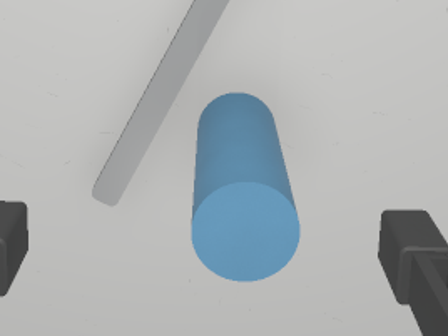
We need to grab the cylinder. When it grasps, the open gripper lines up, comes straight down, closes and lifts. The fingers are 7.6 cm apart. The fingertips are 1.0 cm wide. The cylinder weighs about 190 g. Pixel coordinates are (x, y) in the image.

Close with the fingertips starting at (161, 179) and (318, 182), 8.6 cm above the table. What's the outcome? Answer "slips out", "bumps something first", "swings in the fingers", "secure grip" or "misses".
secure grip
